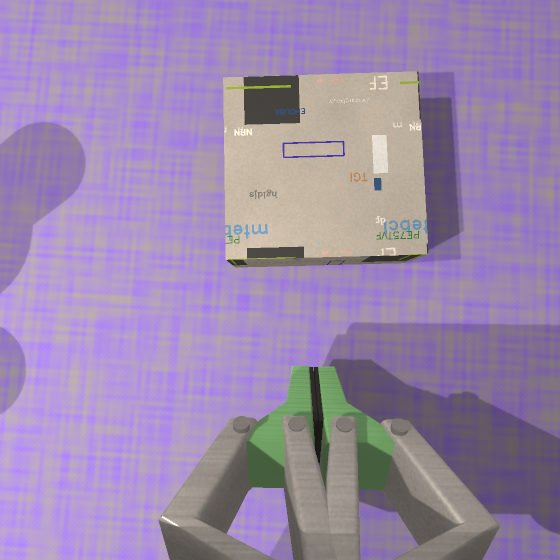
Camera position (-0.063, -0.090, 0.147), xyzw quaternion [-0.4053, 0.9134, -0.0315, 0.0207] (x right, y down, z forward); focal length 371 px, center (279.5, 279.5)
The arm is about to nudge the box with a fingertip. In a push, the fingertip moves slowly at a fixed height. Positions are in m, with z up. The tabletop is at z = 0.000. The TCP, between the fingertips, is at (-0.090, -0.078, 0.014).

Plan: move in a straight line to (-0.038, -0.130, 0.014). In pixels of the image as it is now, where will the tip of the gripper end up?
(320, 184)

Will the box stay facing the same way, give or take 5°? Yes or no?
Yes

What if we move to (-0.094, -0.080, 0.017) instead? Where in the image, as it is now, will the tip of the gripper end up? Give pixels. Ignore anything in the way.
(325, 393)

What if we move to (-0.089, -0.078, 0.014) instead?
(309, 385)

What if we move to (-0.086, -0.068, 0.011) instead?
(283, 397)

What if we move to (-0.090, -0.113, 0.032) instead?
(399, 324)
